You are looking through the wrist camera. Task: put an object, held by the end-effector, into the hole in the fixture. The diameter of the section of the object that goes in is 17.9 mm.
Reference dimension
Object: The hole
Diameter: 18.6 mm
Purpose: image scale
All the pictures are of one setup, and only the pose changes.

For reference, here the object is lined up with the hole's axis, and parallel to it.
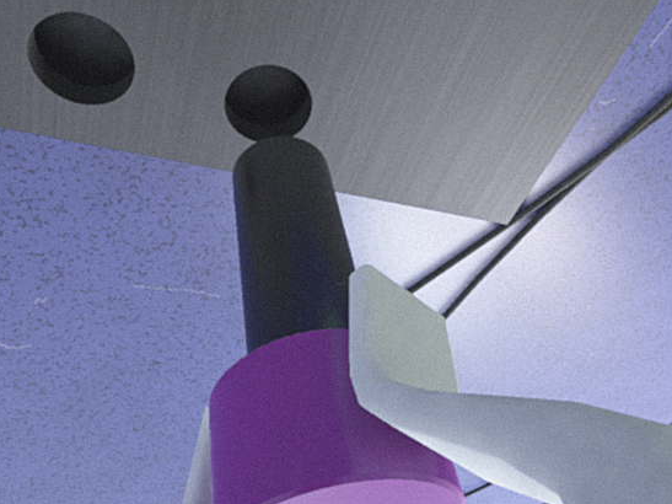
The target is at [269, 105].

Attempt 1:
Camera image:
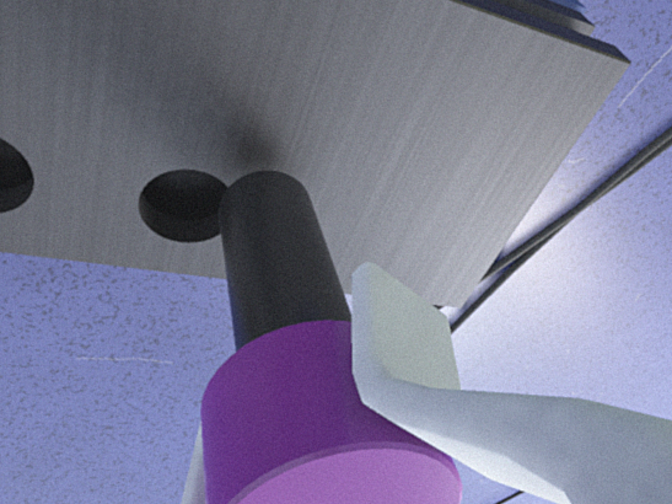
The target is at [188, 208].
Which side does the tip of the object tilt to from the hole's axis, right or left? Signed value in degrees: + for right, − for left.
-2
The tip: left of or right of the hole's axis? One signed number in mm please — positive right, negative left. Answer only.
15
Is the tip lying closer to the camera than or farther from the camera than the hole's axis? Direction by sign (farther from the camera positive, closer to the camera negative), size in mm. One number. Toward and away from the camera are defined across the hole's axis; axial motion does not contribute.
-3

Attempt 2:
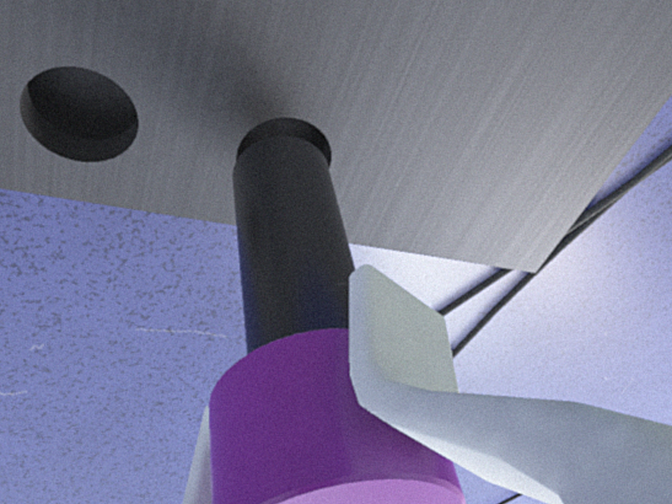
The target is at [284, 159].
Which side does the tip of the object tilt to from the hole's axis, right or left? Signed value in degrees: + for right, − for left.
0
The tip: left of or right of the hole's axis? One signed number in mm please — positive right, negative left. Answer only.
-1
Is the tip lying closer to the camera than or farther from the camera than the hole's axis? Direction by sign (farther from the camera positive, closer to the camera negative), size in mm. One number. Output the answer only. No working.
-1
